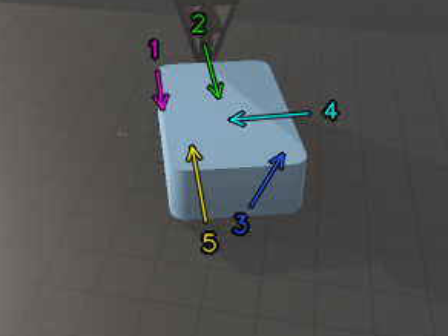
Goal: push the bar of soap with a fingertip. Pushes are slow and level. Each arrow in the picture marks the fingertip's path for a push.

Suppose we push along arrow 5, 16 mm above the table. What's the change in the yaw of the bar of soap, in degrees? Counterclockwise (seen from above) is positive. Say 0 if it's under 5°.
-11
